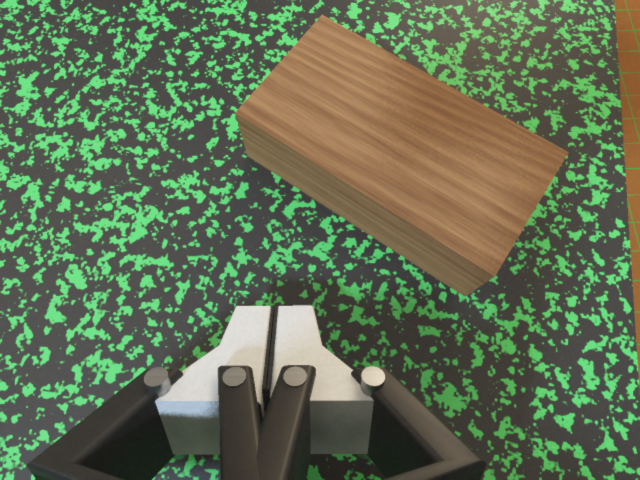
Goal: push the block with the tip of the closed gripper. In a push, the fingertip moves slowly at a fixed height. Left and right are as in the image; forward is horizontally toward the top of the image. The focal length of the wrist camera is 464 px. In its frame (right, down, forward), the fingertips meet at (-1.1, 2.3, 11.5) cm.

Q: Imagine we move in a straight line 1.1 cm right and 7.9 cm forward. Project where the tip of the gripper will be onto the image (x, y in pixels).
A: (319, 68)

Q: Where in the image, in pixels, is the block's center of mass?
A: (392, 154)

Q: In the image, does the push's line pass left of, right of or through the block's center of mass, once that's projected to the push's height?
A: Left of it

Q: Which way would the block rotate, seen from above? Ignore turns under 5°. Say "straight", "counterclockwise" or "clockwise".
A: clockwise
